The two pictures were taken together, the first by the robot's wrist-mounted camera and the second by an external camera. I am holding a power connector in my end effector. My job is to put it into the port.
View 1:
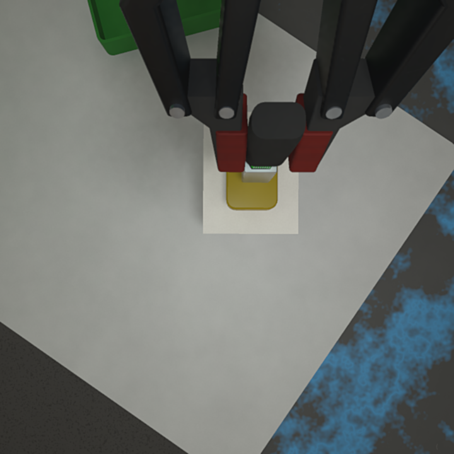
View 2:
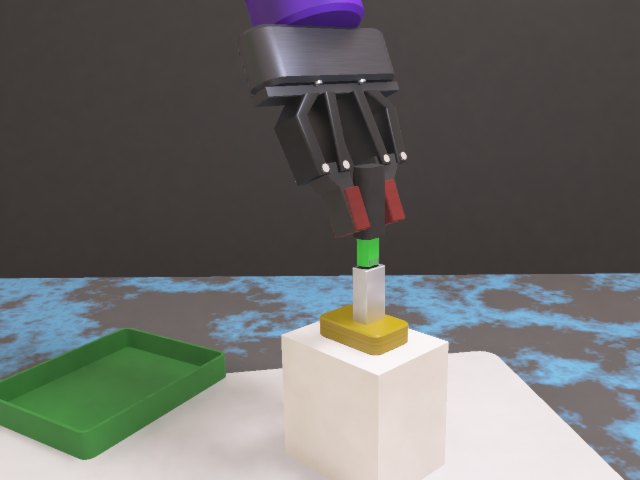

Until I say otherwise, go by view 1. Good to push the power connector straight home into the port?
Yes. It's lined up and straight, so slide it straight in.

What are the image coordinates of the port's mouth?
[260, 161]

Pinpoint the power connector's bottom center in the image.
[261, 161]

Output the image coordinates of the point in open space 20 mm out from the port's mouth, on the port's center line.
[265, 150]

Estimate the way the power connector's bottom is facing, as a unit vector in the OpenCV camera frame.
[0.01, 0.02, 1.00]

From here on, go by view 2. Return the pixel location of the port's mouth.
[368, 266]

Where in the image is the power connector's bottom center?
[369, 264]

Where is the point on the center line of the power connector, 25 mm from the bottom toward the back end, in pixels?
[369, 221]

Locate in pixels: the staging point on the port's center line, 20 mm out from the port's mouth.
[368, 232]

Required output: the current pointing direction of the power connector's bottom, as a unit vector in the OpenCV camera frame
[0.02, 0.97, 0.25]

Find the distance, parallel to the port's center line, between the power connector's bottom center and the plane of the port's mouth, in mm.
1.1 mm

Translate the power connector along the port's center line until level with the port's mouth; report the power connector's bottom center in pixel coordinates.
[369, 266]

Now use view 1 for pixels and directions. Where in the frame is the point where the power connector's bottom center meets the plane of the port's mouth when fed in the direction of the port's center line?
[261, 161]
